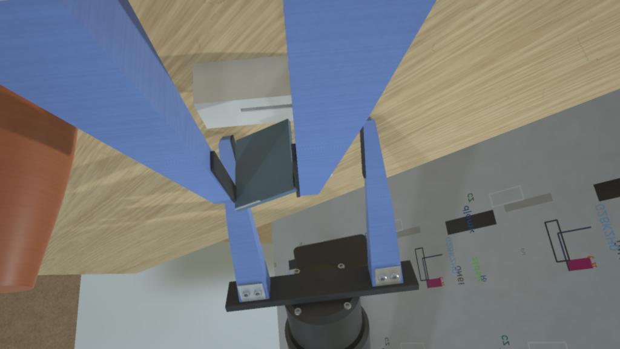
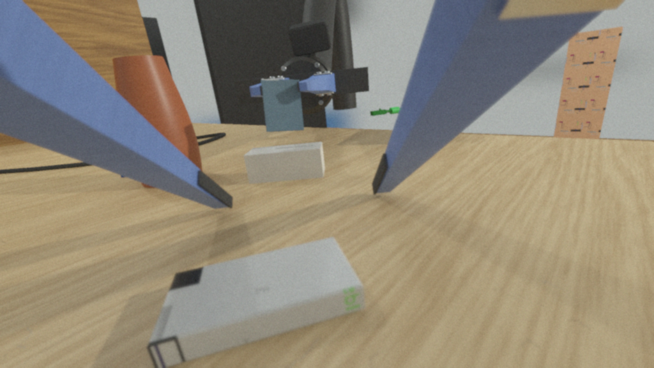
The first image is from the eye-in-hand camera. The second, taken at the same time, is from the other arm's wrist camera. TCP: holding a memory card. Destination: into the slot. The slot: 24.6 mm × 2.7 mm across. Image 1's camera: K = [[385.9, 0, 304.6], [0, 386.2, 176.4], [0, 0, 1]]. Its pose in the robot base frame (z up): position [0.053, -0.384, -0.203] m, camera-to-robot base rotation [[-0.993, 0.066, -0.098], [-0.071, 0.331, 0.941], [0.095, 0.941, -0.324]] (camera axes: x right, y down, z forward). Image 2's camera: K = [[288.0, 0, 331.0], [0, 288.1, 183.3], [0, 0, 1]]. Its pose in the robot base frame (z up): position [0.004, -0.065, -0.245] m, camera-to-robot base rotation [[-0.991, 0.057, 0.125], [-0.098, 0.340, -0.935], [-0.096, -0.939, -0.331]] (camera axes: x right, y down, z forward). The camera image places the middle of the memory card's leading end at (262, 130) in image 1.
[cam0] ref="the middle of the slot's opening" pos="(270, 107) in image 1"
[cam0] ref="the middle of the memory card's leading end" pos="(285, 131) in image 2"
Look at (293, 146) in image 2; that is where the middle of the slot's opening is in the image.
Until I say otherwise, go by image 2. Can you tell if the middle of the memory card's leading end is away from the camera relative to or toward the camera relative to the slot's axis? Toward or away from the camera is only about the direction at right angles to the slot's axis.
Away

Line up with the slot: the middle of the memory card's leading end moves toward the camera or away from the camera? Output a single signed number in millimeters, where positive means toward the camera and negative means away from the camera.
1.7

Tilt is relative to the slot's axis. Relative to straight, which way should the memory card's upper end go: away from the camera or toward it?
Its upper end should go toward the camera.

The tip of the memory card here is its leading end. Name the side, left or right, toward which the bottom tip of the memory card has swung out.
left

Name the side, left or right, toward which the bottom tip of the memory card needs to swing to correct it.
right

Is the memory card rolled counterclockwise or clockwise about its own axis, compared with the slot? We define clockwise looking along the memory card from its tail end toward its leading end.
Counterclockwise

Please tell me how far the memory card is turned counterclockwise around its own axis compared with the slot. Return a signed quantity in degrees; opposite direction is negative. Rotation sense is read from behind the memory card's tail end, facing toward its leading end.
25

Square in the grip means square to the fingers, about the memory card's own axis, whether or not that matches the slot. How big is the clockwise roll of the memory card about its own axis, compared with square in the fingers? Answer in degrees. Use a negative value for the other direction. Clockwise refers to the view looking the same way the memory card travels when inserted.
-25

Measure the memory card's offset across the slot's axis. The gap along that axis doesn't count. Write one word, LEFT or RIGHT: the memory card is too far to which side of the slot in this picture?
LEFT

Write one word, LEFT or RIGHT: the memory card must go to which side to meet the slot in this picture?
RIGHT
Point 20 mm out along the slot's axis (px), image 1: (273, 153)
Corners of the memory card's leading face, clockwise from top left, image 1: (235, 140), (287, 118), (290, 121), (238, 142)
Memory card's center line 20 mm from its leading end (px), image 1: (264, 172)
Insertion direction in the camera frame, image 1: [-0.09, -0.94, 0.32]
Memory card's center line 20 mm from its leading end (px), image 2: (282, 99)
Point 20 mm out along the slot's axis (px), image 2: (289, 115)
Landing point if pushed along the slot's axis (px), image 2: (288, 146)
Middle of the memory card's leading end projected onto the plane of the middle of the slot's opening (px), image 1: (261, 107)
